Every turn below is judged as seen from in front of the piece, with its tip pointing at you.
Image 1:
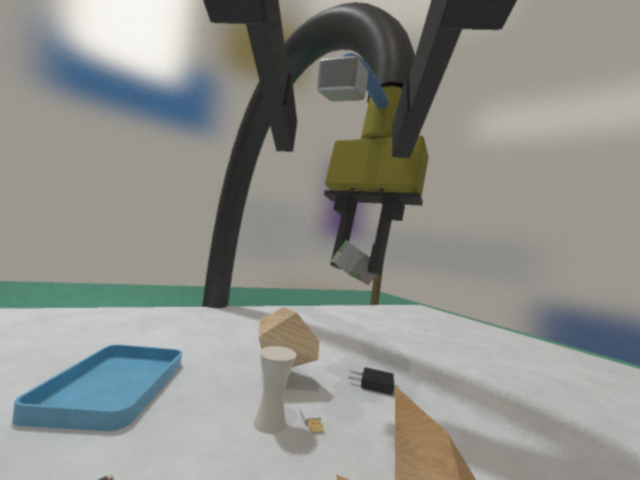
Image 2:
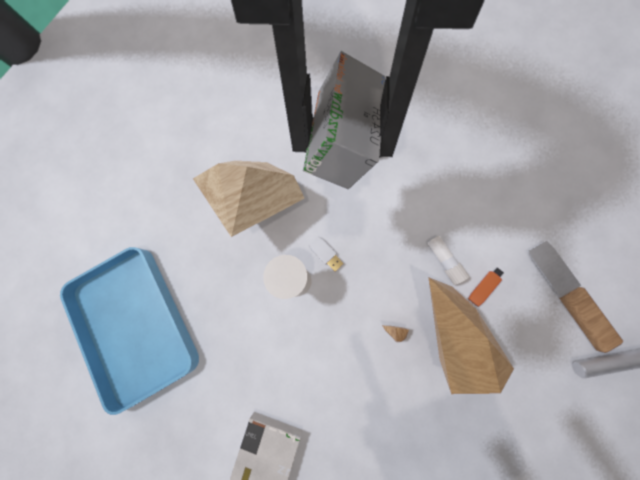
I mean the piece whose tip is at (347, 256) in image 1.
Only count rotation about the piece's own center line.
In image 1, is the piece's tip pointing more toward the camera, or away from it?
Toward

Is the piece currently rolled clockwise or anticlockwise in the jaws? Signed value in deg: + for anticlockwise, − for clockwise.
-26

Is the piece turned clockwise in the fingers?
Yes
